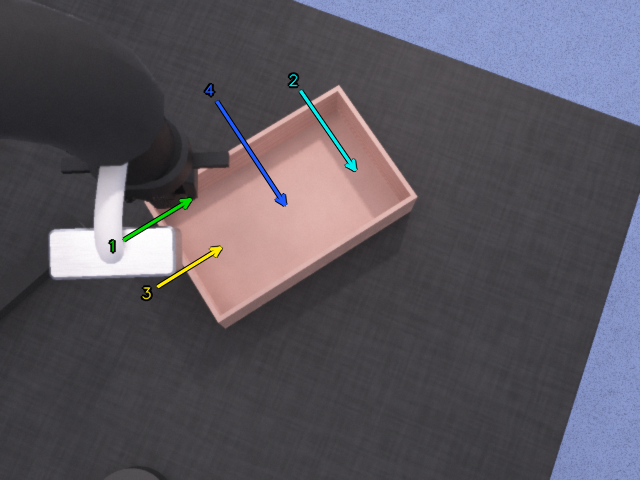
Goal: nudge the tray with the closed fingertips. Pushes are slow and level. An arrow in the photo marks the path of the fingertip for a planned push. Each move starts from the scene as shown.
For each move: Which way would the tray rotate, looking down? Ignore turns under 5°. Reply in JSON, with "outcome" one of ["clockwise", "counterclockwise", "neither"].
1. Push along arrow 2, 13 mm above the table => {"outcome": "clockwise"}
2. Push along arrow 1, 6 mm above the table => {"outcome": "clockwise"}
